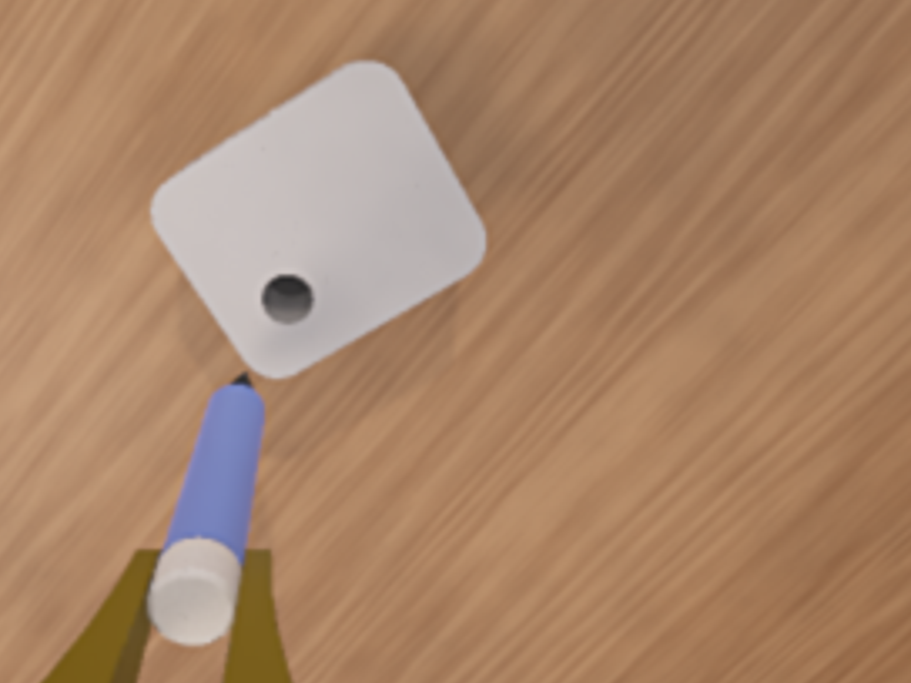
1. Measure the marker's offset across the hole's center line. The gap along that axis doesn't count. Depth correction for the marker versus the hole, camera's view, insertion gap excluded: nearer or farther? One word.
nearer

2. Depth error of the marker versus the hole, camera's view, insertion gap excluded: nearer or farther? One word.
farther

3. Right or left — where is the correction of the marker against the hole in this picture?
Right

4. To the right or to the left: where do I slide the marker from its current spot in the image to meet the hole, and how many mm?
To the right, 8.6 mm
